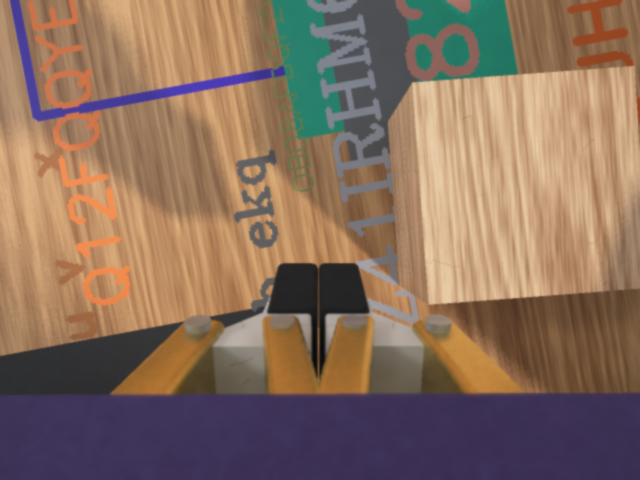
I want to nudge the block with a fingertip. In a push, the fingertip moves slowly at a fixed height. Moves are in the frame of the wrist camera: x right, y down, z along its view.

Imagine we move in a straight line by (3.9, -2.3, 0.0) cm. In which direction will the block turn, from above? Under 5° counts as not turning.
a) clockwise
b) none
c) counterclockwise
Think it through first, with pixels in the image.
The push goes from (318, 306) to (466, 217).
In the image, it goes mostly right.
The center of mass is at (499, 192). Projected to the push's height, it's at (520, 187).
The push's line passes through the center of mass.
Pushing right, through the center of mass, slides it with almost no turn.
Answer: b
